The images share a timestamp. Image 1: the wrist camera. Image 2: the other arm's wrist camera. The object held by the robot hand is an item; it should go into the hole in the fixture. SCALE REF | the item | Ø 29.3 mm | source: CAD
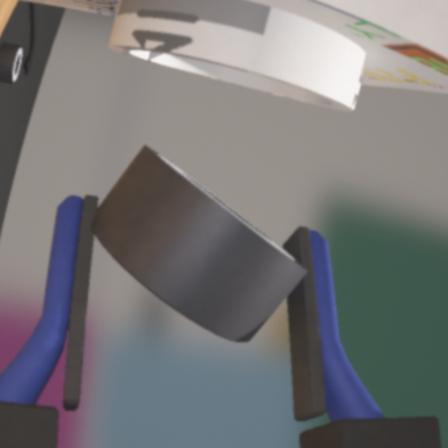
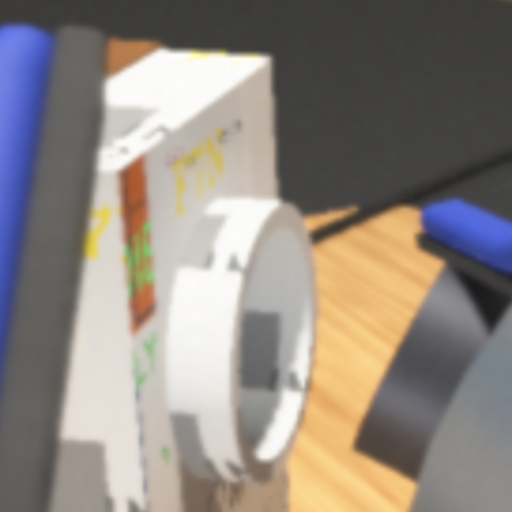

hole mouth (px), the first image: (231, 76)
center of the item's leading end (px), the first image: (226, 206)
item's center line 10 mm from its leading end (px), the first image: (184, 261)
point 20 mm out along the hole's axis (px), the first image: (197, 206)
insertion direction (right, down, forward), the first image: [0.24, -0.91, -0.33]
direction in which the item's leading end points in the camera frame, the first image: [0.61, -0.78, -0.17]
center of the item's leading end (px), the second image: (407, 345)
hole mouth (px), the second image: (277, 343)
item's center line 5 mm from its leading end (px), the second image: (443, 363)
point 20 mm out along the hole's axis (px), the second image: (429, 355)
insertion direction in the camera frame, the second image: [-0.99, -0.08, 0.12]
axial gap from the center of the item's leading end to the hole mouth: 18.2 mm
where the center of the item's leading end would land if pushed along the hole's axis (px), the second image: (265, 333)
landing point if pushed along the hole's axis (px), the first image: (260, 82)

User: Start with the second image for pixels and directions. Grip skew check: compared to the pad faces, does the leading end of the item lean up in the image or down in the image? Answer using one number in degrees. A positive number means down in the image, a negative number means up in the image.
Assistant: -27

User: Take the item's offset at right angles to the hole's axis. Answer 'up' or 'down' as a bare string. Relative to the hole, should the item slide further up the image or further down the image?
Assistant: down

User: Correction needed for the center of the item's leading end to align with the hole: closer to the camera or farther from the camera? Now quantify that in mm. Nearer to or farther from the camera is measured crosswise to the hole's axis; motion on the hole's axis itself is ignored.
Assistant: farther, 5.2 mm

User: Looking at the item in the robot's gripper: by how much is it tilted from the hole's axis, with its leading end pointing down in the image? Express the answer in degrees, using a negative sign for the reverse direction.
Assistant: -23

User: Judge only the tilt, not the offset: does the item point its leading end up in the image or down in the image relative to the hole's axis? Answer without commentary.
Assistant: up

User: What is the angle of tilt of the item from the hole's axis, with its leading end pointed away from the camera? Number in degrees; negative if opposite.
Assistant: -9

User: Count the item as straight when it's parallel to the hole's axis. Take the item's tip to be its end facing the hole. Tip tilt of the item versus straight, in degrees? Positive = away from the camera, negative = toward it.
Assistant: -9°

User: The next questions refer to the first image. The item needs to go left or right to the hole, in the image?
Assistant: Left

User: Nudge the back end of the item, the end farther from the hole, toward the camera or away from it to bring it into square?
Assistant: Away from it

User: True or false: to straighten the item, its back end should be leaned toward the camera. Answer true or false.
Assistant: false
